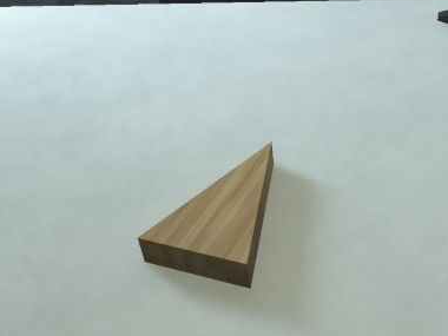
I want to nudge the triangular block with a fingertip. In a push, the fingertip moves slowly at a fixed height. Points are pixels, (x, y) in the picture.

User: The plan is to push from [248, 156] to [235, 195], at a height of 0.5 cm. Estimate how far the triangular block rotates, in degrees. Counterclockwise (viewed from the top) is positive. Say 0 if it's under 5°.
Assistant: -23
